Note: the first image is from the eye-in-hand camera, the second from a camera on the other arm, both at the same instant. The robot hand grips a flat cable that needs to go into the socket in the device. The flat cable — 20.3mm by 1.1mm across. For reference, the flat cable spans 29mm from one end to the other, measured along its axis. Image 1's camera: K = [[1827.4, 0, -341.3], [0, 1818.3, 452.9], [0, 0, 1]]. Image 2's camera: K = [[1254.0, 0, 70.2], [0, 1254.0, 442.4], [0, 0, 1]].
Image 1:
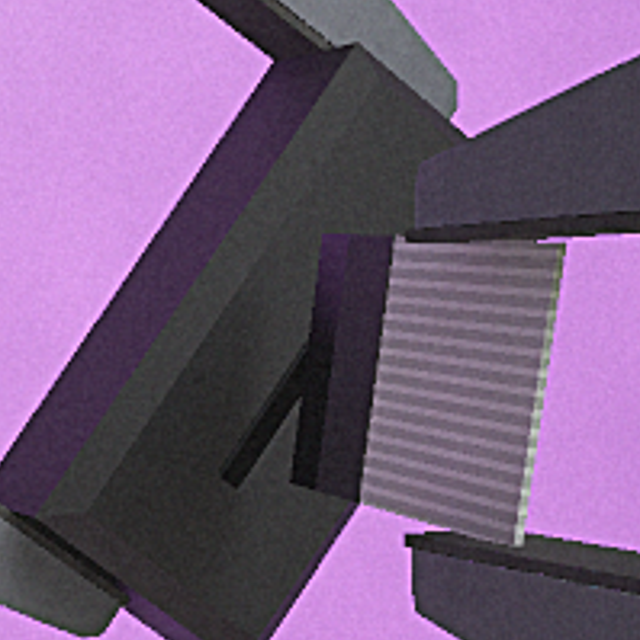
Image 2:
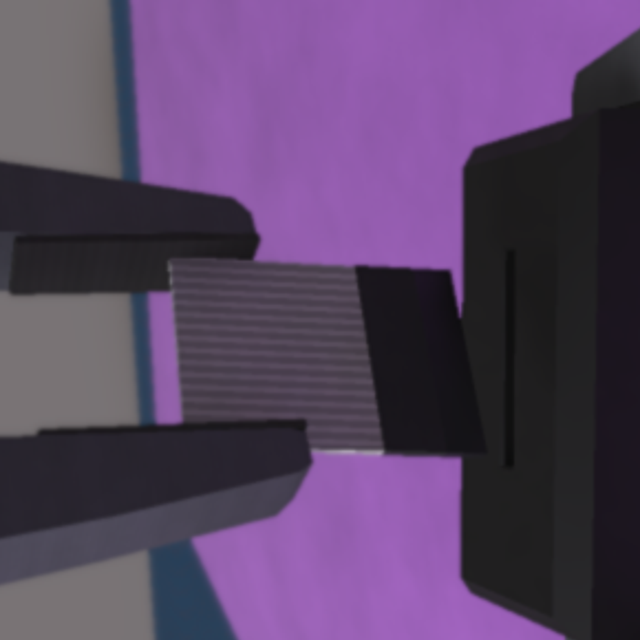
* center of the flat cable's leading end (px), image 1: (312, 359)
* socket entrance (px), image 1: (300, 377)
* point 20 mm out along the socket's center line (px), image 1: (449, 388)
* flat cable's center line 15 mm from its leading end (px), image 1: (419, 377)
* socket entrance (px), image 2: (507, 359)
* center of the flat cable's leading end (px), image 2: (466, 361)
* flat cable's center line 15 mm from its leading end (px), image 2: (317, 354)
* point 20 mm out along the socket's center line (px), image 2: (314, 364)
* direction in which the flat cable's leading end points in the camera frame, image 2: [0.99, 0.03, 0.14]
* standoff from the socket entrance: 5.8 mm
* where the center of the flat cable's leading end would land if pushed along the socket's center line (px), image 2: (522, 359)
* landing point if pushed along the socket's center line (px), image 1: (273, 357)
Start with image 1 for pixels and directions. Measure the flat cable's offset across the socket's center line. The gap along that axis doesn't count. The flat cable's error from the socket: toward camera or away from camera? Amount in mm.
Toward camera, 2.6 mm.
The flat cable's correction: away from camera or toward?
Away from the camera.
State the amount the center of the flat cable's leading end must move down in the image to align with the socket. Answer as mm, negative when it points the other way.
1.6
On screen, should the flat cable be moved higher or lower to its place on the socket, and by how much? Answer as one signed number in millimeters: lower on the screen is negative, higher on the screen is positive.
-1.6 mm
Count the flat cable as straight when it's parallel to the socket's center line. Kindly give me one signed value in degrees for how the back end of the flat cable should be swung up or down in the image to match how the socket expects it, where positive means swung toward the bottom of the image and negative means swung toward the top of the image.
-3°
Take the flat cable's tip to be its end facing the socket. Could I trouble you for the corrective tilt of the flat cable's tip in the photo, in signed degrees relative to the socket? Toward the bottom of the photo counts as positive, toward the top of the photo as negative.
+3°
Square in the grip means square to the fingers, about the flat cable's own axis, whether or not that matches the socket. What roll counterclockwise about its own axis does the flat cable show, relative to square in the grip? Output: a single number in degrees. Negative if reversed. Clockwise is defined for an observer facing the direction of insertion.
-6
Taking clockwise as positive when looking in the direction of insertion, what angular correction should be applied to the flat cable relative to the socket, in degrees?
31°
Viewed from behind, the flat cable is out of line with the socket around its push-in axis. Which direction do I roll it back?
Clockwise
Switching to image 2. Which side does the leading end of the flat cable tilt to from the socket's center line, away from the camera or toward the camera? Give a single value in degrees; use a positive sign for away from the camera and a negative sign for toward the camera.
0
